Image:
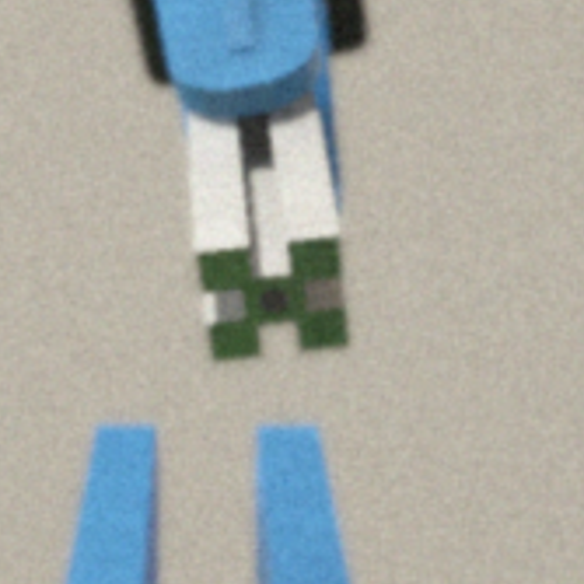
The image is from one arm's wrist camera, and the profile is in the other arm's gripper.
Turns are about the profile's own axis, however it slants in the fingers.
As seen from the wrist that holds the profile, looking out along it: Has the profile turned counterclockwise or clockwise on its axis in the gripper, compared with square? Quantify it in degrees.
counterclockwise, 4°
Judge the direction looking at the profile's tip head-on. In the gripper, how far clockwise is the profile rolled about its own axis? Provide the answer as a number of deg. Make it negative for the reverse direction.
+4
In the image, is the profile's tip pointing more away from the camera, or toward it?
toward
